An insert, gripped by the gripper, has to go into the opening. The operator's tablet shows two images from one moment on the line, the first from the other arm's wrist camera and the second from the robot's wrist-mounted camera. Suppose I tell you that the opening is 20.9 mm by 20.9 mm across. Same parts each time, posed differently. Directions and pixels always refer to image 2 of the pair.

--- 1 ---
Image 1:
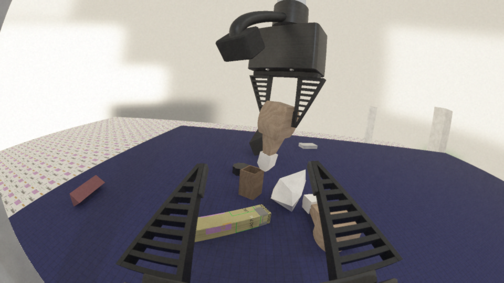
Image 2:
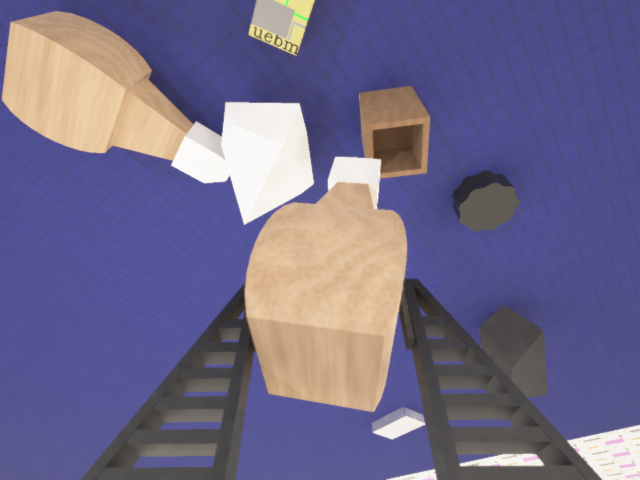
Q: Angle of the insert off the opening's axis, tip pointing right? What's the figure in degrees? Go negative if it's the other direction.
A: 10.0

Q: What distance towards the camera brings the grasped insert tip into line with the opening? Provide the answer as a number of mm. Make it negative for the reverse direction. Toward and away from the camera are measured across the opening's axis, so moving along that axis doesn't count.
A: 1.0
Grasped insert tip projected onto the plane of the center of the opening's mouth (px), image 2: (358, 163)
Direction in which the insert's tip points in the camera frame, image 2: [0.19, -0.65, 0.74]

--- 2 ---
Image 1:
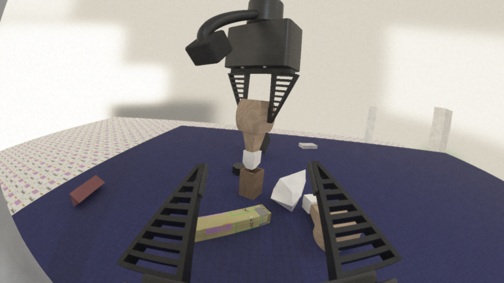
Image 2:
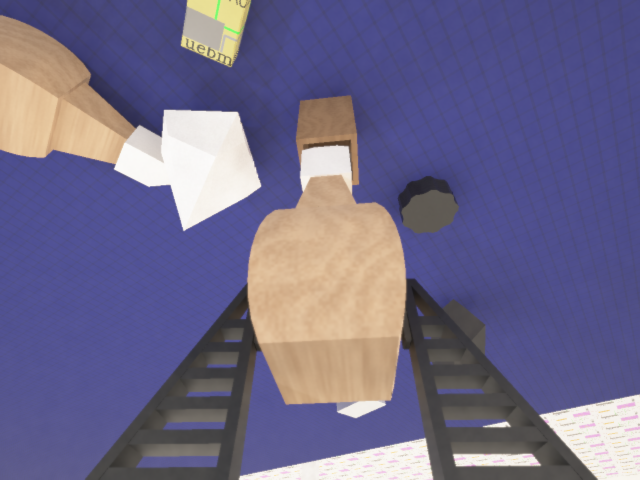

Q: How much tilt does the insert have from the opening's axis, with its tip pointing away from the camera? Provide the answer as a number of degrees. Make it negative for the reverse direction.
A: -2.1

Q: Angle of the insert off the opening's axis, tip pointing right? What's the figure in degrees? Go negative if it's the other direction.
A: -0.5

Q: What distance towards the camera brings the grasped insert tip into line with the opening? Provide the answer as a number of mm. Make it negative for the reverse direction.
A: -6.0
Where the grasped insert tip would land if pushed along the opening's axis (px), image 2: (326, 151)
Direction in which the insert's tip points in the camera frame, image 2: [0.00, -0.71, 0.70]

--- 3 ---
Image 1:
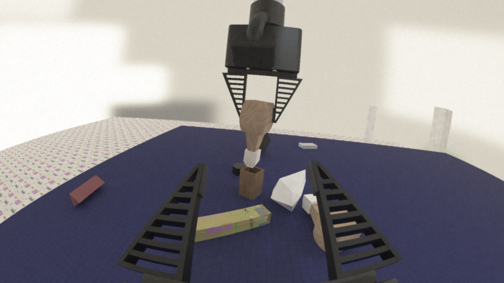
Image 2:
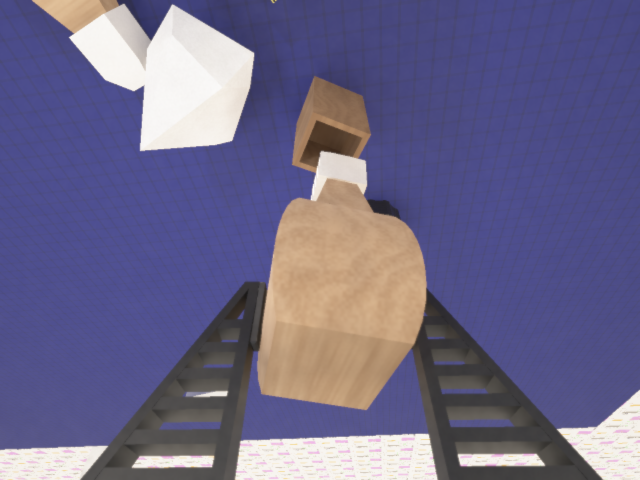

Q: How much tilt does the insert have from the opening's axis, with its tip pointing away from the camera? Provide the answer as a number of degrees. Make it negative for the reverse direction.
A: 1.4

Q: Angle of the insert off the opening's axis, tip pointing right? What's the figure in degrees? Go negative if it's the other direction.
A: 3.3

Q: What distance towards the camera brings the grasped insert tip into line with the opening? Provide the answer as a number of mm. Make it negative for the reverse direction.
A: 5.5
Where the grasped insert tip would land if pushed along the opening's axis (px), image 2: (338, 160)
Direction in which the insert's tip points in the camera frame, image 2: [0.06, -0.67, 0.74]
